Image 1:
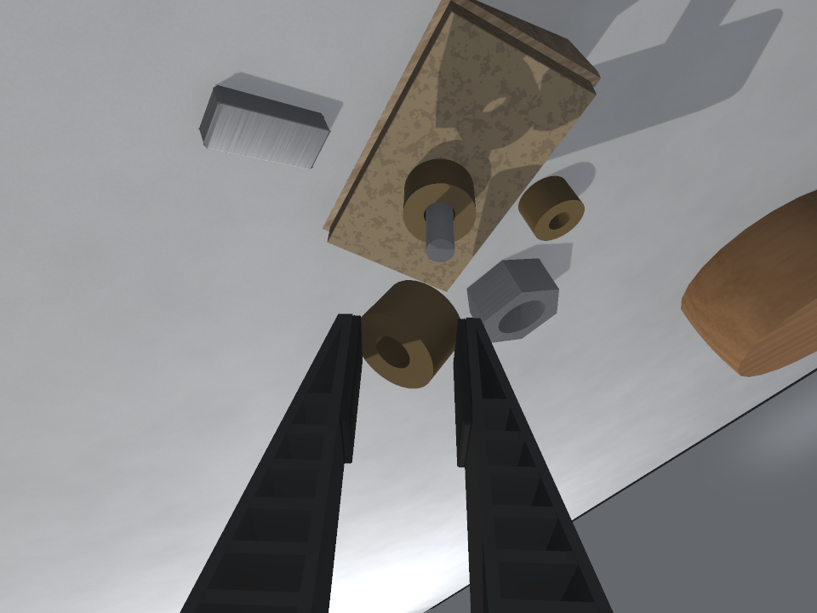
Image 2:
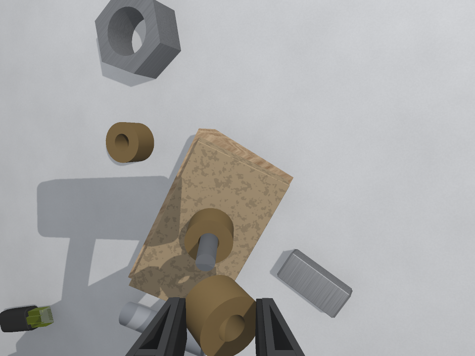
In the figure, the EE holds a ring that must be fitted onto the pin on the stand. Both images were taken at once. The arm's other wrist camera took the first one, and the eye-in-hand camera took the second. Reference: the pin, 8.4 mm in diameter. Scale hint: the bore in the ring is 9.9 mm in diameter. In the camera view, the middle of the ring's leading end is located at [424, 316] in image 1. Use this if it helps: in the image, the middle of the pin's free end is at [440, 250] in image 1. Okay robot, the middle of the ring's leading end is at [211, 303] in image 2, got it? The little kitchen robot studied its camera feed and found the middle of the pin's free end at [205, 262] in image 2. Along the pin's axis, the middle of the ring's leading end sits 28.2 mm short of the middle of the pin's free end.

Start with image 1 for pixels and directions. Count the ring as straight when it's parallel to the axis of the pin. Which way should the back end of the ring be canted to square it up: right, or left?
It should be canted right.
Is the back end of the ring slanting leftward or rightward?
It slants leftward.
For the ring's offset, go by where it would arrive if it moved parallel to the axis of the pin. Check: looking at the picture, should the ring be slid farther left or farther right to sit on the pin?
Farther right
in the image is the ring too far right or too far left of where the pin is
too far left
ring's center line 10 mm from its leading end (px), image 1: [403, 340]
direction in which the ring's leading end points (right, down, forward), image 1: [0.53, -0.57, 0.63]
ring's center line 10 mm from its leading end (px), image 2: [224, 319]
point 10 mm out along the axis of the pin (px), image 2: [203, 275]
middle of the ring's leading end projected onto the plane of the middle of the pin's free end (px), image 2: [216, 263]
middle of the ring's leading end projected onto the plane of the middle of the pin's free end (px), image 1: [424, 249]
